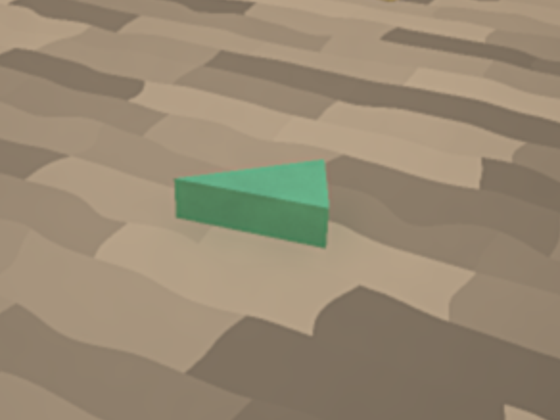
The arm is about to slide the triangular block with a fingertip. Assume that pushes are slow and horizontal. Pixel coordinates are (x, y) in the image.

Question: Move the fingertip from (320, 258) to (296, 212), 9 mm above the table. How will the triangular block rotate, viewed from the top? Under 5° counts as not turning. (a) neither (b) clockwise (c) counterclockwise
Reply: c
